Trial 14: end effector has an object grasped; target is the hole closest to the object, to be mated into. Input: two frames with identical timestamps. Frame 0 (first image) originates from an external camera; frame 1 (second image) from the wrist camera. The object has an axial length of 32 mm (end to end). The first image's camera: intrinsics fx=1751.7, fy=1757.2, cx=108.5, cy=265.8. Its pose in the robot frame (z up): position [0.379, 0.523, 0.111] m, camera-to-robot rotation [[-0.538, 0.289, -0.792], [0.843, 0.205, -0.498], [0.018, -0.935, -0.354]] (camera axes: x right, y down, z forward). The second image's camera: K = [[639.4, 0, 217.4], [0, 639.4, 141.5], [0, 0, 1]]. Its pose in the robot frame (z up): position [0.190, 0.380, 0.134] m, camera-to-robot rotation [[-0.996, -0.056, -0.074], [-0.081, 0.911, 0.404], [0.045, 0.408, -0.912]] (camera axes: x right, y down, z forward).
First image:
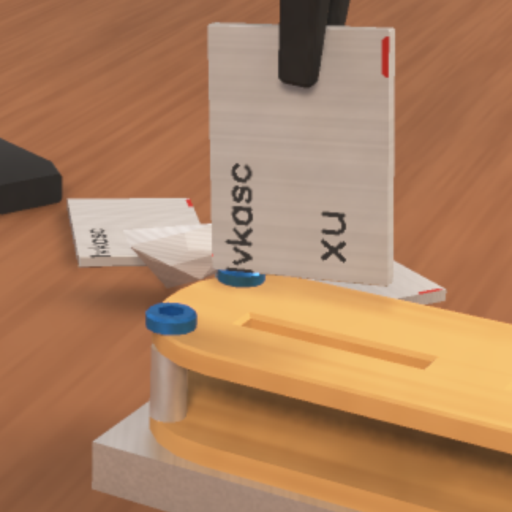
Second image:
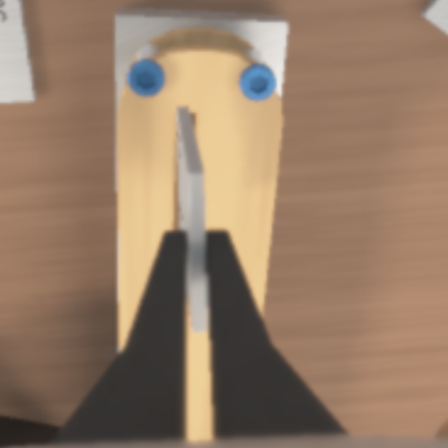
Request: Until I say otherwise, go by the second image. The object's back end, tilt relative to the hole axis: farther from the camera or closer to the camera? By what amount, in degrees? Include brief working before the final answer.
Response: If it were straight, the object would be seen about 27° from end-on
It's seen about 21° from end-on
Its back end leans 27 - 21 = 6° closer to the camera, so its leading end points farther from the camera
Answer: Closer, 6°

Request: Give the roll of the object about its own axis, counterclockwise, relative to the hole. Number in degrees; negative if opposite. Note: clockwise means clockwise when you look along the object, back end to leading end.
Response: 3

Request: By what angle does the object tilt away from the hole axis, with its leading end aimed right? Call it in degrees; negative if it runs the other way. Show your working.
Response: Leading end at (184, 170)
30 mm back along its center line: (197, 249)
If it were straight, that would be at (183, 267)
The difference has a component of 13.6 px right
At about 7.33 px/mm, that's 13.6 / 7.33 = 1.9 mm
Its back end leans asin(1.9 / 30) = 4° that way, so its leading end points left
Answer: -4

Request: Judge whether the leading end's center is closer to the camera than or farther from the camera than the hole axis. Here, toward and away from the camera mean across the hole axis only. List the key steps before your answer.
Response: The second image: leading end at (184, 170), hole at (184, 175)
The first image: leading end at (300, 276), hole at (333, 339)
Let g be the gap along the axis, d the offset away from the second image's camera, and s the offset to the right in the second image
s ≈ 0.0 mm
In the second image it looks -1.0 mm out along the axis: 0.46 g + 0.89 d = -1.0
In the first image it looks 7.8 mm out along the axis: 0.92 g - 0.14 d + 0.36 s = 7.8
Solving: g = 7.7 mm, d = -5.1 mm
Answer: Closer

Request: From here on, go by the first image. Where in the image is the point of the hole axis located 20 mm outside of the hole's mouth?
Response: (343, 191)

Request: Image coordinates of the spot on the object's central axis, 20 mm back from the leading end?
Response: (299, 121)

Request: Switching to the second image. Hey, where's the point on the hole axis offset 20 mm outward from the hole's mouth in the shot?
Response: (183, 230)

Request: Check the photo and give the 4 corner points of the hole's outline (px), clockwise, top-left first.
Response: (176, 113), (196, 114), (191, 231), (172, 231)

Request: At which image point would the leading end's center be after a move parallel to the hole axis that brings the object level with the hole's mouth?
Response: (184, 151)

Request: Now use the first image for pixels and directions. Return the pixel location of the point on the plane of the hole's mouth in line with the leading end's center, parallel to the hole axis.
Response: (297, 331)
